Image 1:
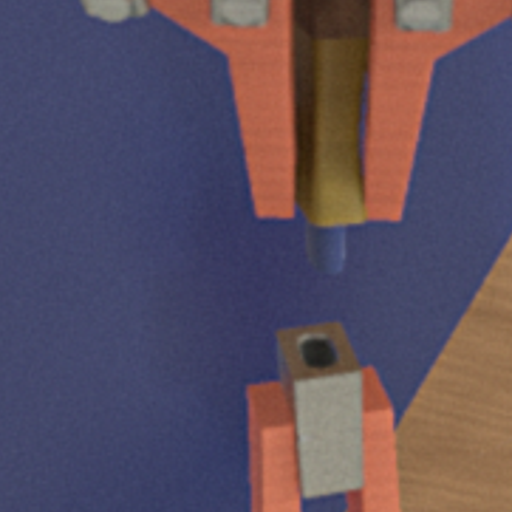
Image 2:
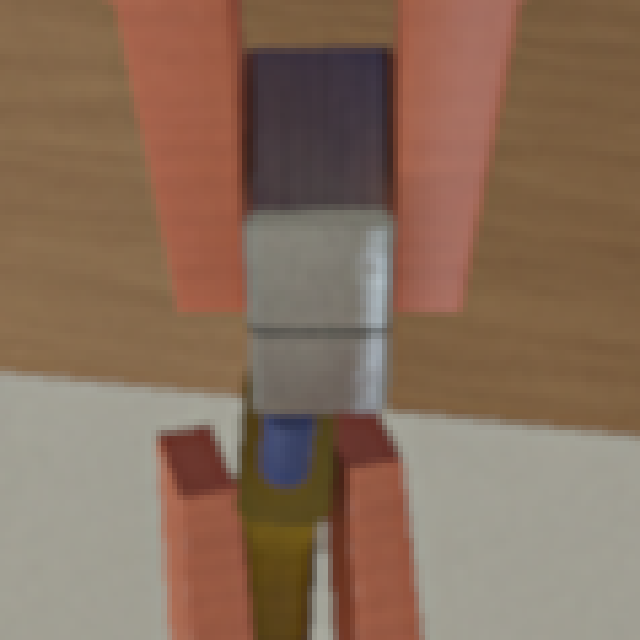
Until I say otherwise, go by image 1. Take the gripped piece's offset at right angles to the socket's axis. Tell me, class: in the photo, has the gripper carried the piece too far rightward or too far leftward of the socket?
It has carried it too far rightward.
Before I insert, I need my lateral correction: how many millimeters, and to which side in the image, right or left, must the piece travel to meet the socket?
1.8 mm, left
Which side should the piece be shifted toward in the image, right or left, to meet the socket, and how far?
Left, 1.8 mm
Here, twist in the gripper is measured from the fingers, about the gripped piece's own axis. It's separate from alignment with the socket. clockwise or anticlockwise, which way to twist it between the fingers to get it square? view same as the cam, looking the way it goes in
clockwise
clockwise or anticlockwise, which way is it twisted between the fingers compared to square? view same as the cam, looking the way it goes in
anticlockwise
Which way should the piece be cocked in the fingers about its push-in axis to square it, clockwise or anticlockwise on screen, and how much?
clockwise, 17°
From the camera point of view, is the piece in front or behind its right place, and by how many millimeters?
Behind, 4.0 mm
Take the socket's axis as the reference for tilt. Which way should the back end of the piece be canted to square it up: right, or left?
It should be canted left.
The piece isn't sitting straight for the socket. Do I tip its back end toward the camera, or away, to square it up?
Toward
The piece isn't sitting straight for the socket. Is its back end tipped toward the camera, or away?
Away
